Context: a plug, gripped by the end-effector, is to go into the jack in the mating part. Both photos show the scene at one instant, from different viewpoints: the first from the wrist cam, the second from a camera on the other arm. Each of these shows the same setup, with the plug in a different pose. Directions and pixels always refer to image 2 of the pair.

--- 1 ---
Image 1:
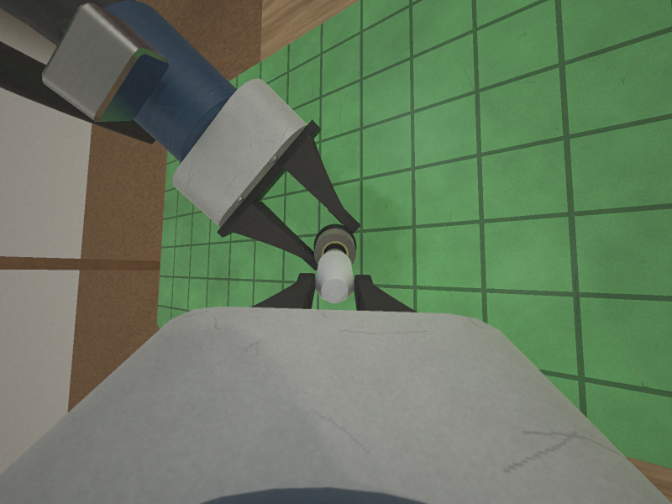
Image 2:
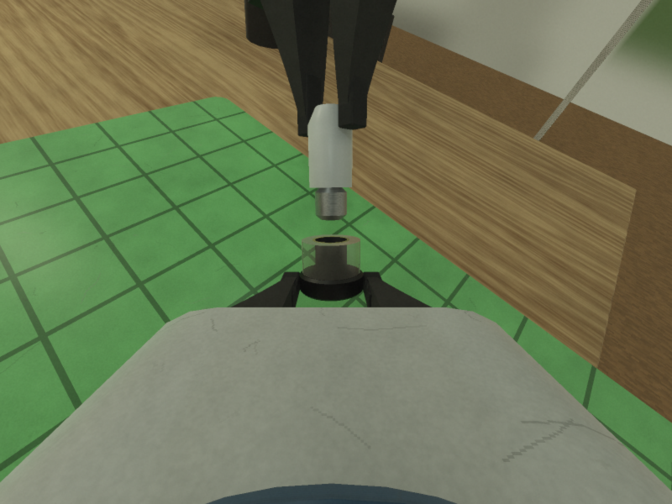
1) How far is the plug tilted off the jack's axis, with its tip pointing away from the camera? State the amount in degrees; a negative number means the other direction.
0

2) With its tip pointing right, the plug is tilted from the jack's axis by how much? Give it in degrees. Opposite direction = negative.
0

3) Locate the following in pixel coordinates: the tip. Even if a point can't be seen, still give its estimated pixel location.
(331, 219)

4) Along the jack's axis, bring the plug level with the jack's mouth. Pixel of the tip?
(331, 239)

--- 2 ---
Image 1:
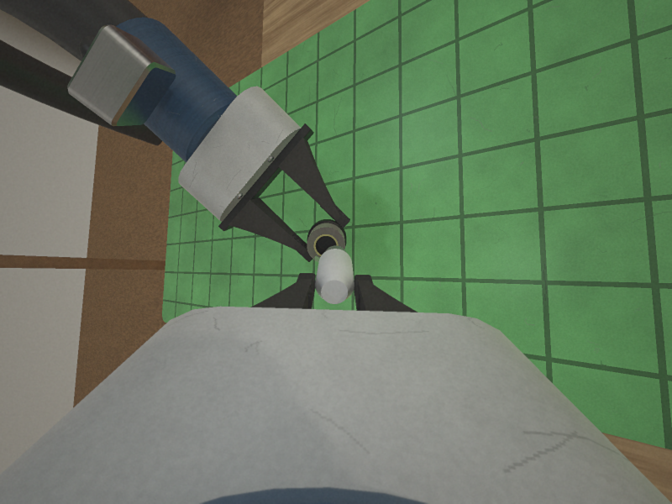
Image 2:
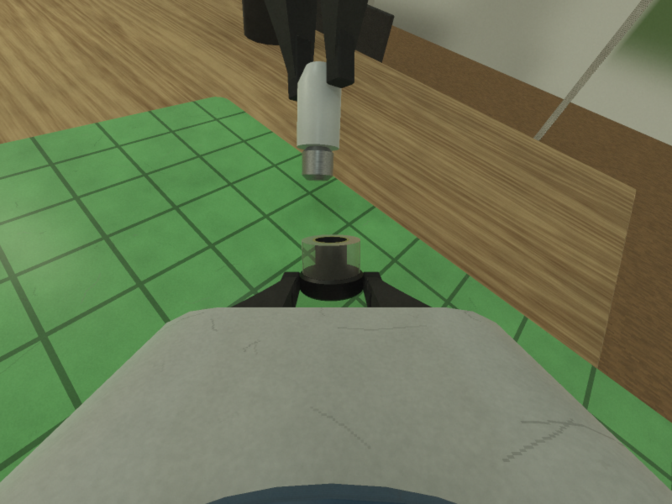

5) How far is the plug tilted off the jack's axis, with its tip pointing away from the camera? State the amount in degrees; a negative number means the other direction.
-2

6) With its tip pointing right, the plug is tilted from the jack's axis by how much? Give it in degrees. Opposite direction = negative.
-3

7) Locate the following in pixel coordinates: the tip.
(317, 180)

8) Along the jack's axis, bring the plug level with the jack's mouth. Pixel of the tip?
(318, 238)

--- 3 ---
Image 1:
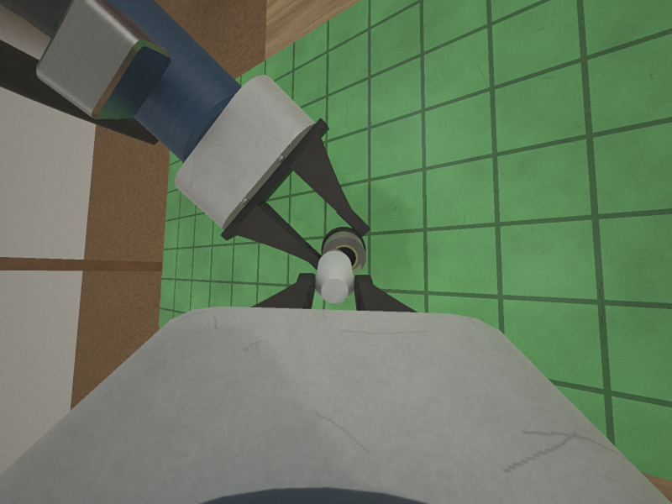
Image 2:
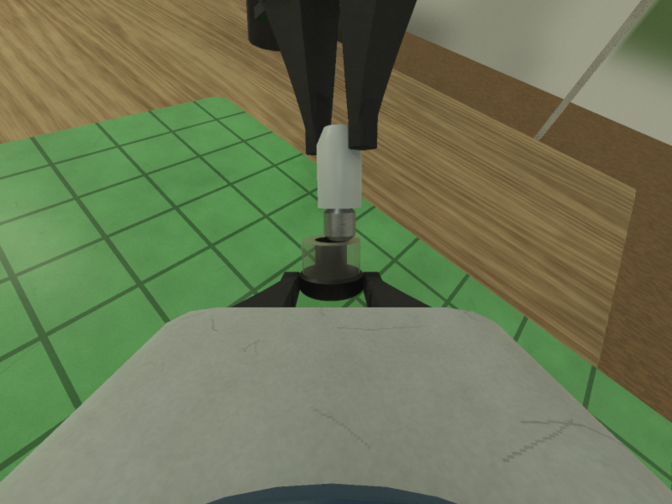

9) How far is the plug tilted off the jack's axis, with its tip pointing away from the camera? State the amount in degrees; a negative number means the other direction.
0

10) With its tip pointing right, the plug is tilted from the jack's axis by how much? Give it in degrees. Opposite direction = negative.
0

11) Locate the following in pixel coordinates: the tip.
(339, 238)

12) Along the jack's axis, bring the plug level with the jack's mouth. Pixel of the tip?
(339, 241)

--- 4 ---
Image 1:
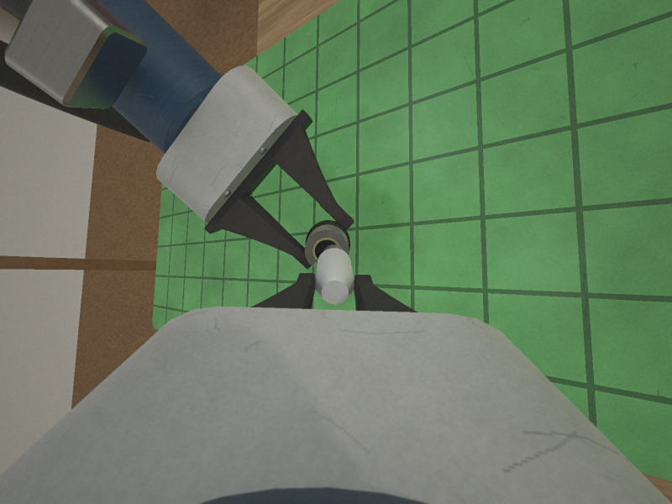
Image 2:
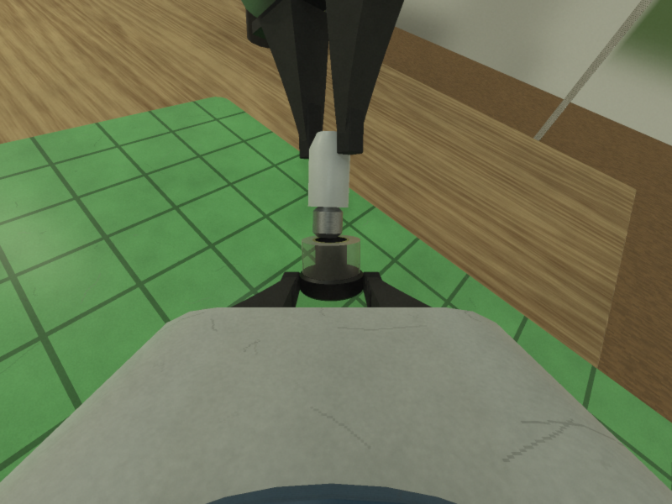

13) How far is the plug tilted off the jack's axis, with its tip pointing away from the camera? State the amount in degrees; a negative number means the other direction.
-4

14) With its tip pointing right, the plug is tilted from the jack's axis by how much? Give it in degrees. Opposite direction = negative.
-2

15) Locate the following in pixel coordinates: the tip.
(327, 236)

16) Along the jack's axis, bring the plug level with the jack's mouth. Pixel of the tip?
(327, 237)

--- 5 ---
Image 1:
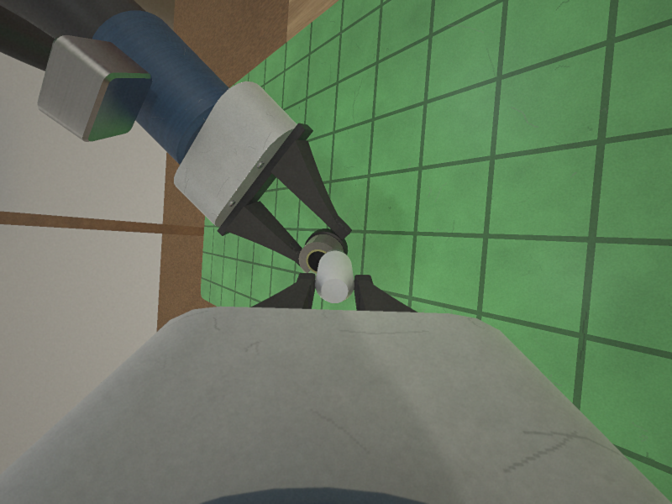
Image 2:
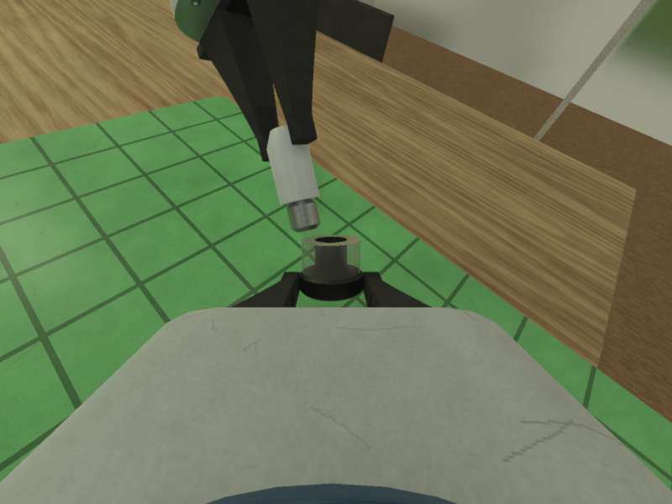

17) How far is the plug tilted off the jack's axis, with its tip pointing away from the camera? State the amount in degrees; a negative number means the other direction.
-5

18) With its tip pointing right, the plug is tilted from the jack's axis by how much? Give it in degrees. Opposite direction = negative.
12

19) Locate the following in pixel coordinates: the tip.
(307, 230)

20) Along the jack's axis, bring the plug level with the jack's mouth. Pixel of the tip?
(307, 237)

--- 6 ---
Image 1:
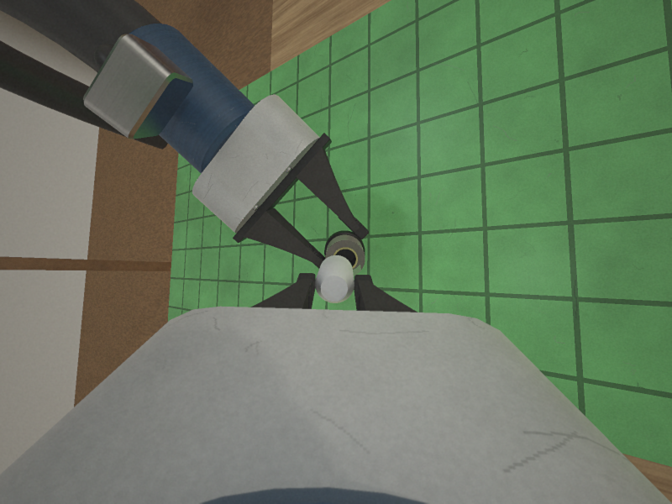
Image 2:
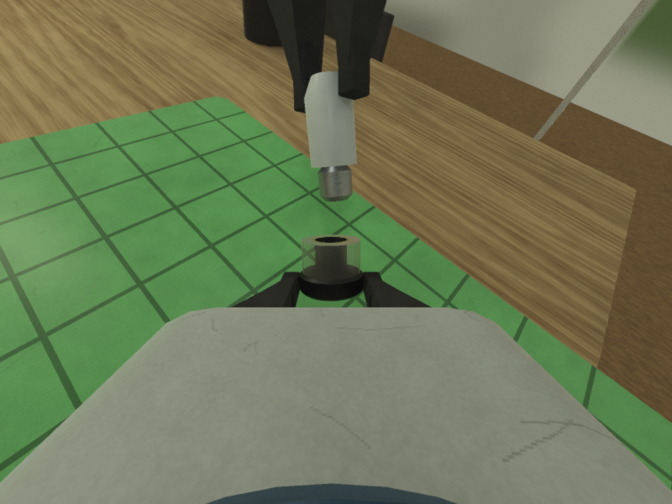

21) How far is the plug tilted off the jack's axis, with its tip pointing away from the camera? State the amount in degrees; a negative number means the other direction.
6

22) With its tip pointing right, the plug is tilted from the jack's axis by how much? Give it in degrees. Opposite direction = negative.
4

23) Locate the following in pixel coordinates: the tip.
(336, 199)

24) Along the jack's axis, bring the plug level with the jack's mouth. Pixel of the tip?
(336, 241)
